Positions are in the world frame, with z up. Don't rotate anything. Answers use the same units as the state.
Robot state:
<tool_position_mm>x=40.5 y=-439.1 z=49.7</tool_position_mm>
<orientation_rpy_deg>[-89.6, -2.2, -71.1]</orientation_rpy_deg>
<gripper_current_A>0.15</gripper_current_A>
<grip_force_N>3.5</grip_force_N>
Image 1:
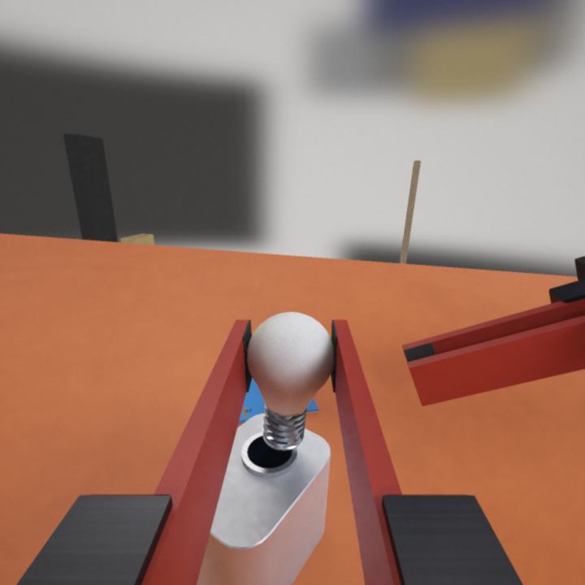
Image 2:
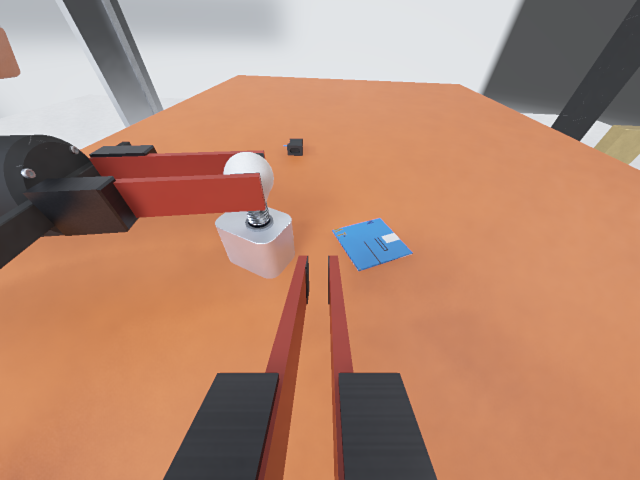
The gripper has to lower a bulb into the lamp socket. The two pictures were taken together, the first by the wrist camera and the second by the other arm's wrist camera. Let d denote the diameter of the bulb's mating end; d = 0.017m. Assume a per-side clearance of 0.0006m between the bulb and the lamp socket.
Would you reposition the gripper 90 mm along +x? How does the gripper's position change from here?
x=90.0 y=0.0 z=0.0
